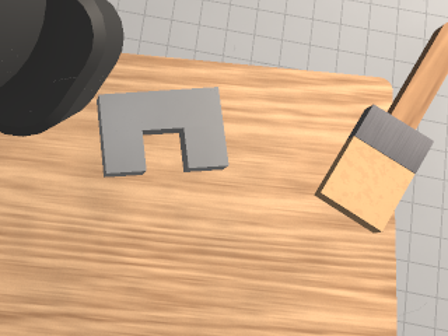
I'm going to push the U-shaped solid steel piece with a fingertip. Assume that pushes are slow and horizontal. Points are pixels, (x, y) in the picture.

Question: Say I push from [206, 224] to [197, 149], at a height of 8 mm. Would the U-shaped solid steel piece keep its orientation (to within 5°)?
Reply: No.
